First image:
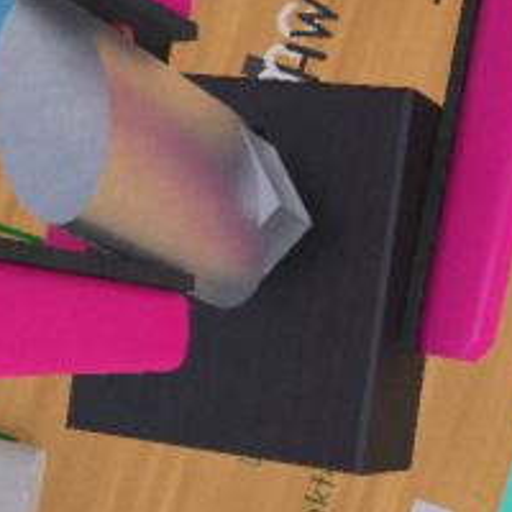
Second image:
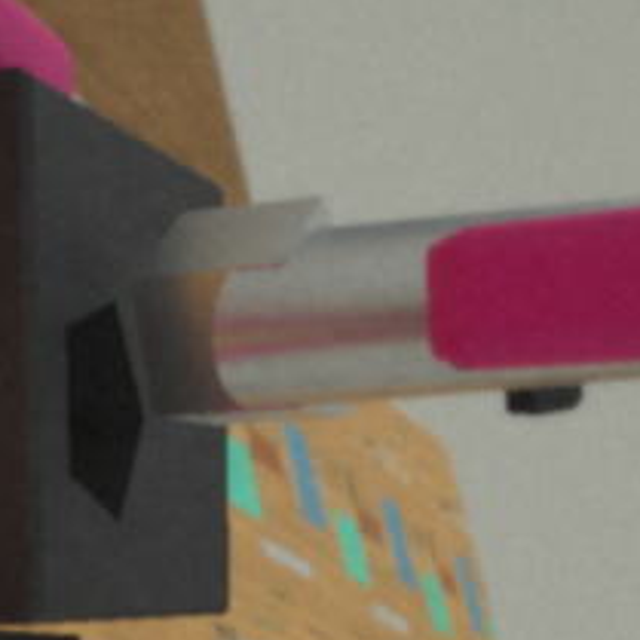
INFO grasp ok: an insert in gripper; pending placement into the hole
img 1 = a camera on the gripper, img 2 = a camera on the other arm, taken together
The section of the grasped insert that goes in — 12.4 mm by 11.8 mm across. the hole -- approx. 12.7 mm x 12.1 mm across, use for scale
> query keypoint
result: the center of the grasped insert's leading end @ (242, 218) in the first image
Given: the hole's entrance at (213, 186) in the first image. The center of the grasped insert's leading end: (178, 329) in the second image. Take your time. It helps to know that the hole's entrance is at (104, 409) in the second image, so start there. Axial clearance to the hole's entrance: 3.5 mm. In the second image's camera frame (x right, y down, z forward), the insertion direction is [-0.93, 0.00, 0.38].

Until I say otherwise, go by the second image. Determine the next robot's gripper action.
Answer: Swing the insert's tail end 5.6° away from the viewer, pivoting on its tip. Roll it 18.1° clockwise, as seen from its tail end. Shift the insert 0.42 cm toward the bottom of the picture and 0.34 cm toward the viewer. Then push it straight in.
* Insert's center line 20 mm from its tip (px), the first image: (148, 164)
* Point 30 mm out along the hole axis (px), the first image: (54, 134)
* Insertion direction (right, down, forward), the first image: [0.40, -0.01, 0.92]
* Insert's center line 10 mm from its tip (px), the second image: (345, 313)
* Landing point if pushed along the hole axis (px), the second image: (120, 333)
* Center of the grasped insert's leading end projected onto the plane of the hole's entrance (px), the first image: (257, 223)
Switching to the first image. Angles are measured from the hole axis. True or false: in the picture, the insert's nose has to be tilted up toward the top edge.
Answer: True
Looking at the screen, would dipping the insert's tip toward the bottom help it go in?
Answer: No
